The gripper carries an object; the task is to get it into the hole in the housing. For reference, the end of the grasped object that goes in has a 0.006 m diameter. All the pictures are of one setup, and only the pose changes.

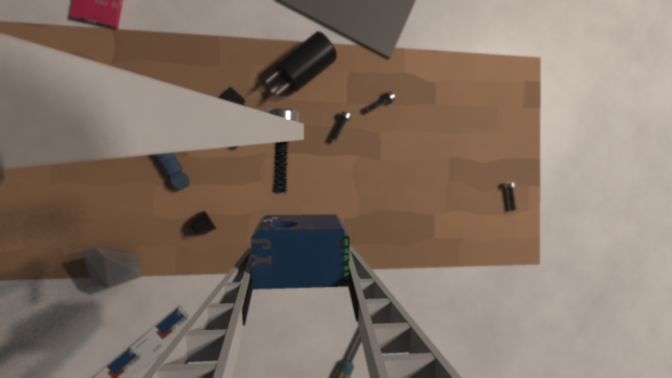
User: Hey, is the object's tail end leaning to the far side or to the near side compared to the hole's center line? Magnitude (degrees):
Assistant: Far side, 2°
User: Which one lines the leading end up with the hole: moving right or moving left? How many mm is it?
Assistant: Right, 1.3 mm
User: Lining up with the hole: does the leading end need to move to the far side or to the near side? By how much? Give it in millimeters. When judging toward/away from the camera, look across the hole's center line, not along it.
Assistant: Far side, 0.6 mm

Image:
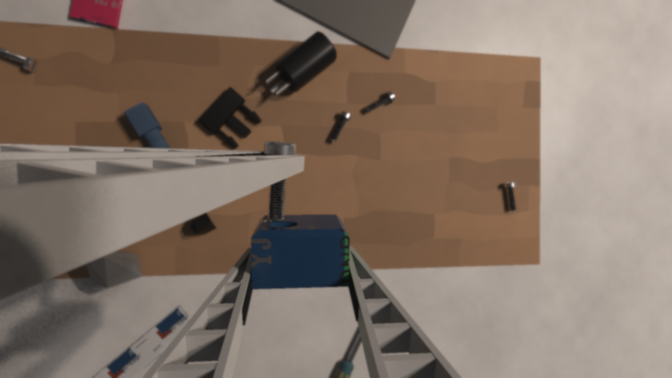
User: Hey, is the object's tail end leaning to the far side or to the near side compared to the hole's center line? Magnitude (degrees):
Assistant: Near side, 3°
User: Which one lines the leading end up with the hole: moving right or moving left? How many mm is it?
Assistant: Right, 2.9 mm
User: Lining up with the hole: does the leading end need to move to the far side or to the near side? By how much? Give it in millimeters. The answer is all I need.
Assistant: Near side, 7.6 mm

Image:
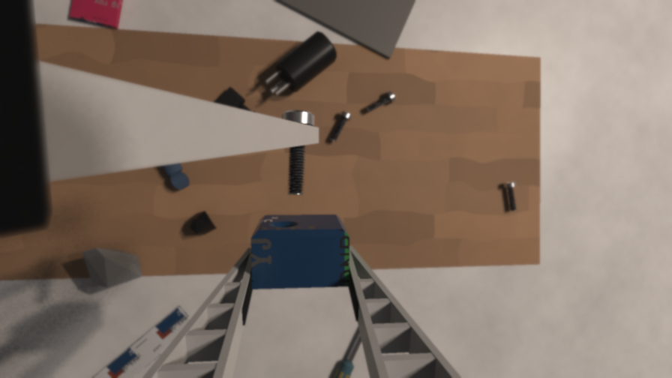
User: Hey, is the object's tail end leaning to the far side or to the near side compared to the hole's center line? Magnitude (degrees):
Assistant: Far side, 10°
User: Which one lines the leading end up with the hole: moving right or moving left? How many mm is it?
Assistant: Left, 4.0 mm
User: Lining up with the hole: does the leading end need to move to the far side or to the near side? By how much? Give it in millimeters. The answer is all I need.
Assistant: Far side, 1.5 mm

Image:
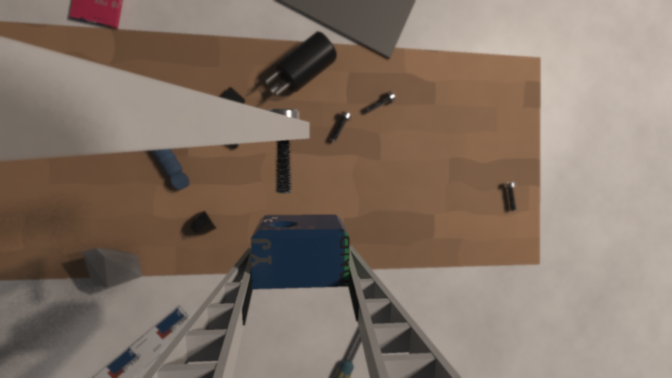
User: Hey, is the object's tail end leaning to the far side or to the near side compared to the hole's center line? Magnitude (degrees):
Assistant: 0°
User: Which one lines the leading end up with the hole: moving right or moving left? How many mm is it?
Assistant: 0.0 mm
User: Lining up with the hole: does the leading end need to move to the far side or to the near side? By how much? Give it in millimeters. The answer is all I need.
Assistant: 0.0 mm

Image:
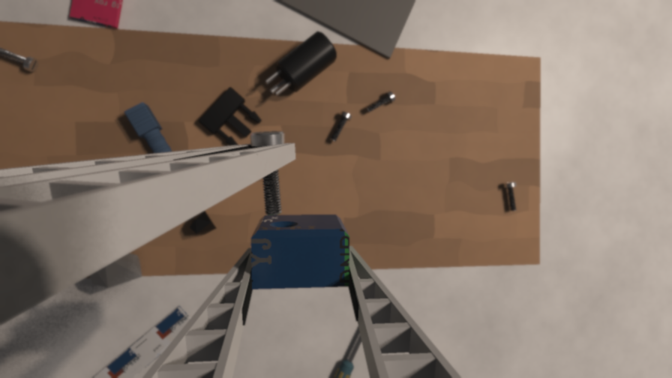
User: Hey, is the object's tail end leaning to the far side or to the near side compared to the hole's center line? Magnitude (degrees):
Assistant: Near side, 5°
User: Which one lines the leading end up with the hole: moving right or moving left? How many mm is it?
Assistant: Right, 3.6 mm
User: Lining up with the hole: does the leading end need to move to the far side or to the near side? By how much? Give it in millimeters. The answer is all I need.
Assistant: Near side, 0.8 mm

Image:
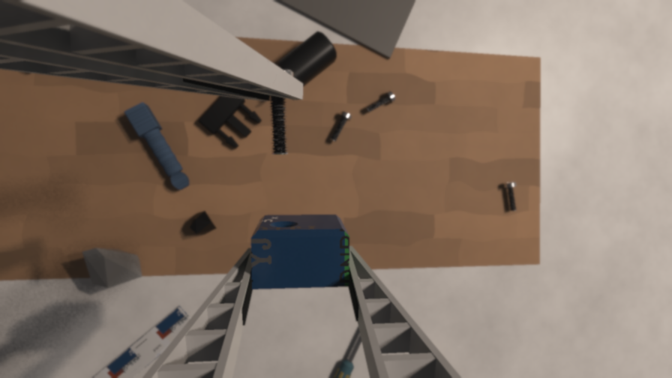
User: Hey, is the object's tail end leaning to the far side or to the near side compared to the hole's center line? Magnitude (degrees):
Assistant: Near side, 1°
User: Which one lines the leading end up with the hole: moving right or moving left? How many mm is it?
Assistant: Right, 1.2 mm
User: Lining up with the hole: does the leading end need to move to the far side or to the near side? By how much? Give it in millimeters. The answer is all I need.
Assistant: Near side, 3.2 mm

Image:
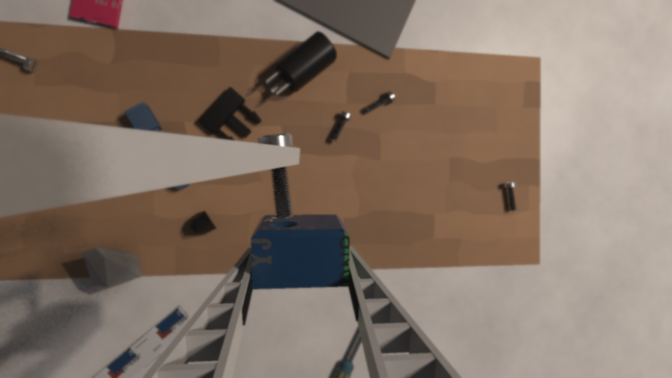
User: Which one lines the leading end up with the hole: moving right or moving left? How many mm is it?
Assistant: Left, 0.2 mm
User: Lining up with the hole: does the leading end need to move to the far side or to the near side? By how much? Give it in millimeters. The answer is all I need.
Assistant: Far side, 2.7 mm
